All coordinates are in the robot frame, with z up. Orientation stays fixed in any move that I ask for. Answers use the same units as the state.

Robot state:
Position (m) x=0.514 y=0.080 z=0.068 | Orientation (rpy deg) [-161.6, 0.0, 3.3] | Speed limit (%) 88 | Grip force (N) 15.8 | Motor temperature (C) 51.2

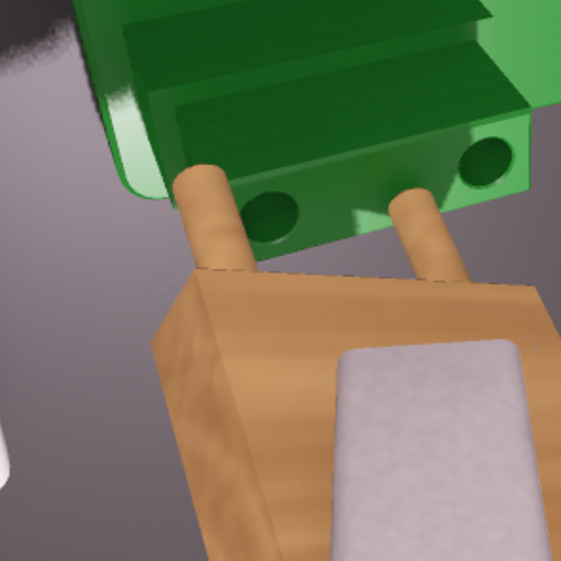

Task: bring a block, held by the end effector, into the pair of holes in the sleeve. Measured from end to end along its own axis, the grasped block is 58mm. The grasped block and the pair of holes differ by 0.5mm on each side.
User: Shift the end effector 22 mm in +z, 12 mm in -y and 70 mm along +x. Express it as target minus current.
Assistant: x=0.070 y=-0.012 z=0.022
